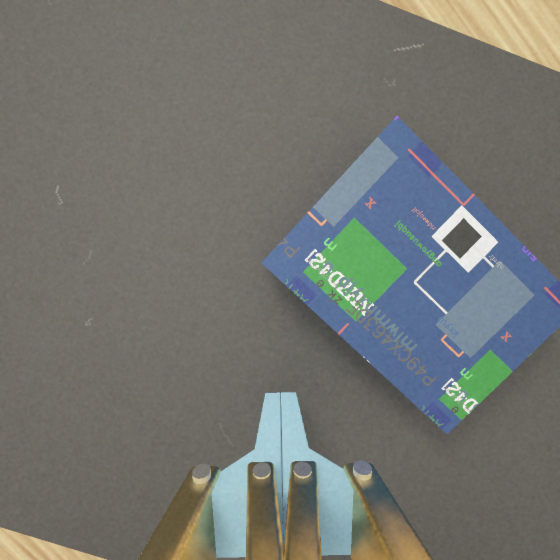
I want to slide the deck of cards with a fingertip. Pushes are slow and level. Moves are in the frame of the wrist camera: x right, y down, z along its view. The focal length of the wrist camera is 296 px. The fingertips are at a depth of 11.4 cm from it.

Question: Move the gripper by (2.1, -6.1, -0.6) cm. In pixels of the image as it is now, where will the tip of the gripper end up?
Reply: (338, 256)

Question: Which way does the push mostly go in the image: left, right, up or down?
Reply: up

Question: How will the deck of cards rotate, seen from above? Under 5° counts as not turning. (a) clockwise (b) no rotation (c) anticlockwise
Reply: a

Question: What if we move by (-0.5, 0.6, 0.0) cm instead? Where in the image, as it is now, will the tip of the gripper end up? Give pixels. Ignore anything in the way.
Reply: (268, 431)

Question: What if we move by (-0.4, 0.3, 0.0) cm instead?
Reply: (270, 423)
